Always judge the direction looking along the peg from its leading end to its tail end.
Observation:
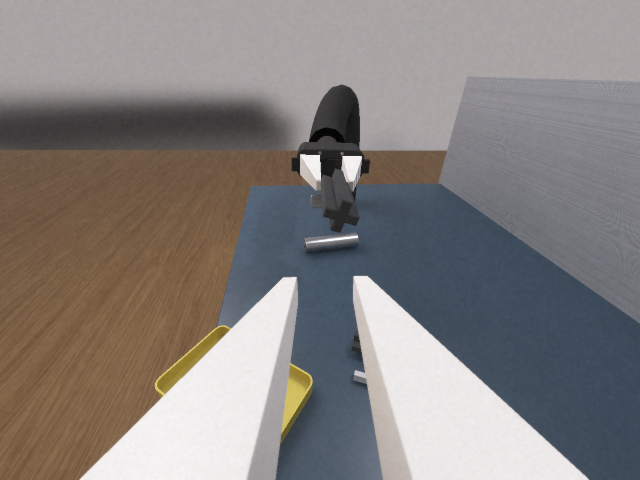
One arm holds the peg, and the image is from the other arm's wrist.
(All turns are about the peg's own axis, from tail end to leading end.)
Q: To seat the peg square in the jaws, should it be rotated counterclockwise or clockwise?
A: counterclockwise
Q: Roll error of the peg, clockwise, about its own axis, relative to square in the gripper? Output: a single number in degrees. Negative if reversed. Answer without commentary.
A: 16
